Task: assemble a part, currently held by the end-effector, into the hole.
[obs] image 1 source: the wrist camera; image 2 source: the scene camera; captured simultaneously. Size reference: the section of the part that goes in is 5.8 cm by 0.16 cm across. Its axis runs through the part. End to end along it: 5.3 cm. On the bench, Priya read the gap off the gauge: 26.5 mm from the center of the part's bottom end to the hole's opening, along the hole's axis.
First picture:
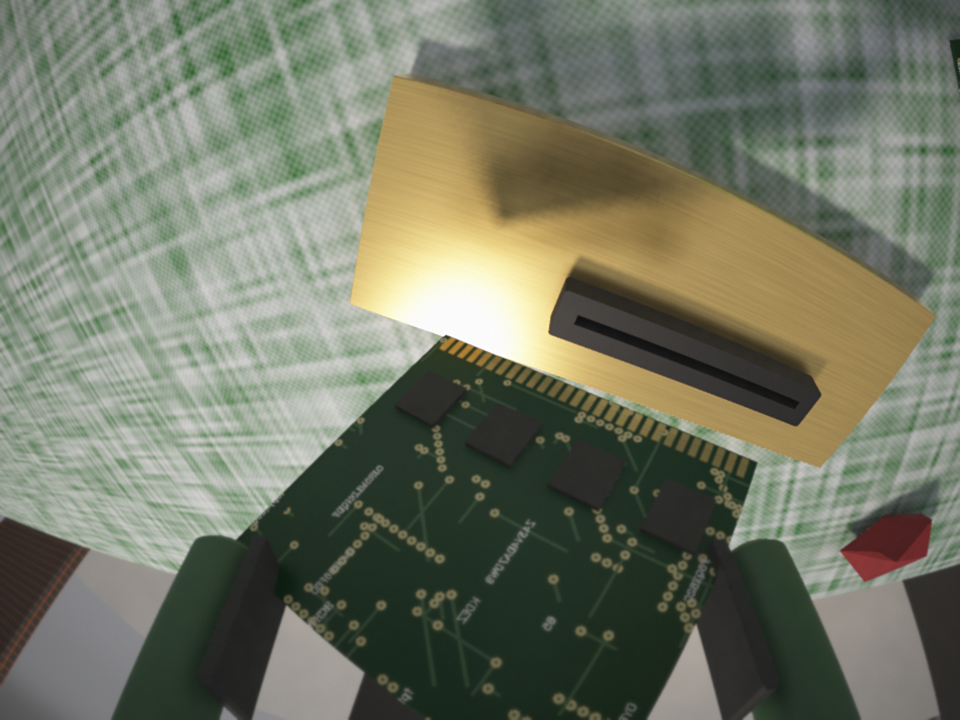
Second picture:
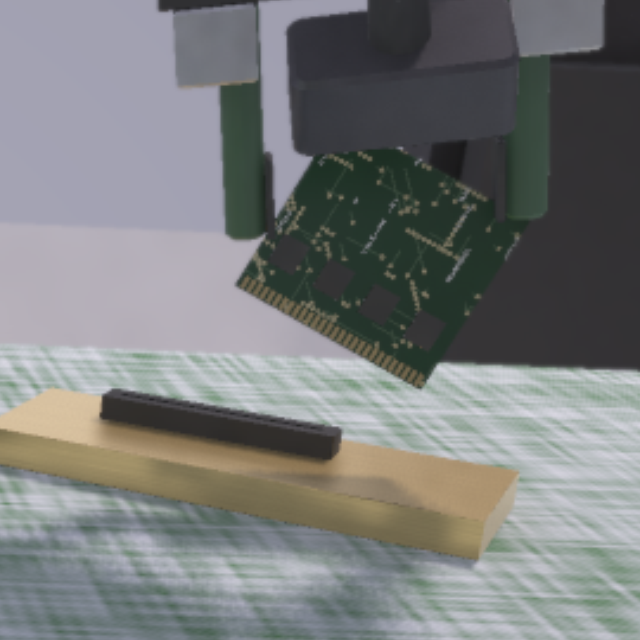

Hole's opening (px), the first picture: [698, 365]
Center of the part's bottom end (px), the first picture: [589, 394]
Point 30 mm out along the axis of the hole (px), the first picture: [724, 463]
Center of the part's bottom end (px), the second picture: [326, 337]
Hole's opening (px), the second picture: [220, 411]
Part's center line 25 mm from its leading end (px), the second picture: [376, 258]
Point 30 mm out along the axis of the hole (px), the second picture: [233, 309]
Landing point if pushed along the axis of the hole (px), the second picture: [313, 429]
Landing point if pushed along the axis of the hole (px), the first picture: [589, 316]

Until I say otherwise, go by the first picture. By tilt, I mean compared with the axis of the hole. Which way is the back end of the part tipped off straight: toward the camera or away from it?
The back end is tipped away from the camera.

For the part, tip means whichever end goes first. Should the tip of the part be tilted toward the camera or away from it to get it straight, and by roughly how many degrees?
Away from the camera, 3°

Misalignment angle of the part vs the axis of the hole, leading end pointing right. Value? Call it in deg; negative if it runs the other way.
27

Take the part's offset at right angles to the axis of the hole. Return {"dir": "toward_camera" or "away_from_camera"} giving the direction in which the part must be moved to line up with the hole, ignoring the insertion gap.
{"dir": "away_from_camera"}

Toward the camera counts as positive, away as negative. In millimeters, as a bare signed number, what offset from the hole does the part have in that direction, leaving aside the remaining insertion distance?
17.0

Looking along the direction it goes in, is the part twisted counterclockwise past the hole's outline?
Yes.
